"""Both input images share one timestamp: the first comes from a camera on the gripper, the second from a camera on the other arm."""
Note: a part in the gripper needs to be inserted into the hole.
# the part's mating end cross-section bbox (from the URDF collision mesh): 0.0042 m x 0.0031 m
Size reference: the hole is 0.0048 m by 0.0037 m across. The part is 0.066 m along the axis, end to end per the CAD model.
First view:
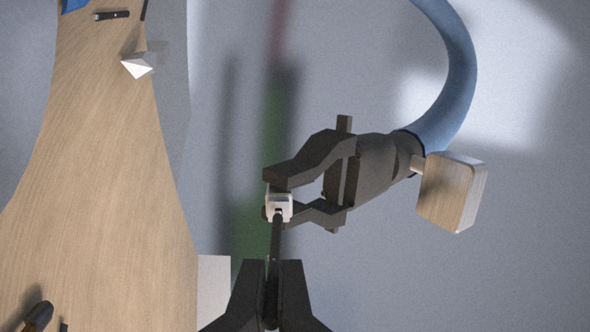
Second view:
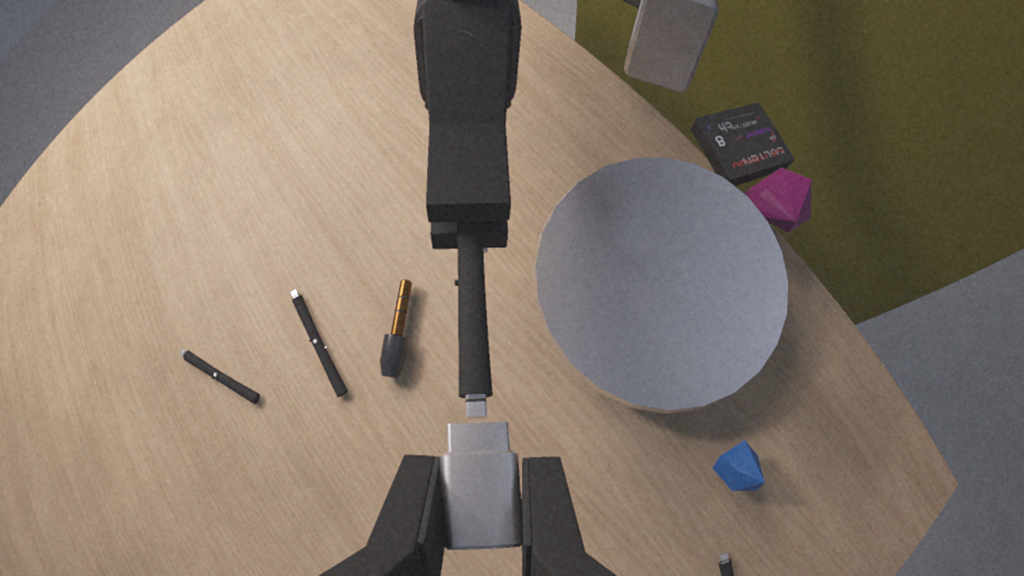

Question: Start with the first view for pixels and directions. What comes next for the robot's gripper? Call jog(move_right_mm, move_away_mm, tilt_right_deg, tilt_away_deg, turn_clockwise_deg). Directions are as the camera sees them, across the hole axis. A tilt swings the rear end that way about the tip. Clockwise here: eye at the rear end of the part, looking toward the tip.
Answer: jog(0.1, -0.1, 0, 0, 0)
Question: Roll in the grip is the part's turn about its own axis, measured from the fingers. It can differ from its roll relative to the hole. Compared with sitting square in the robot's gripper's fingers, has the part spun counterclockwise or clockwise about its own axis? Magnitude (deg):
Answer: Unclear from this view: probably between 14.0° clockwise and 14.0° counterclockwise. A closer look or another angle would help.
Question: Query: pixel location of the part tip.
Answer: x=278, y=214
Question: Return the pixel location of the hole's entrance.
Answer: x=278, y=212
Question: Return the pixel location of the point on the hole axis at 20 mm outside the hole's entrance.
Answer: x=277, y=235
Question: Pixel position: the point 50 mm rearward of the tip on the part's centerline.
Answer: x=272, y=288
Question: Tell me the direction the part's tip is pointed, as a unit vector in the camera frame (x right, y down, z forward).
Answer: [-0.01, -0.35, 0.94]
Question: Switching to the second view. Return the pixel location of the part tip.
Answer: x=476, y=417
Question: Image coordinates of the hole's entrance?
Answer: x=477, y=427
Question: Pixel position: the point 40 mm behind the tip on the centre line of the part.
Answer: x=470, y=247
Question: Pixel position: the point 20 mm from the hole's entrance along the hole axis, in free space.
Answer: x=474, y=335
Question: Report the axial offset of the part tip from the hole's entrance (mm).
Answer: 2.1 mm
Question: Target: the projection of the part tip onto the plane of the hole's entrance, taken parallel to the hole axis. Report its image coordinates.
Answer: x=477, y=427
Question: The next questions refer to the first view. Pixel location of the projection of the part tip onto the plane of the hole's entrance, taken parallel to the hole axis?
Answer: x=278, y=212
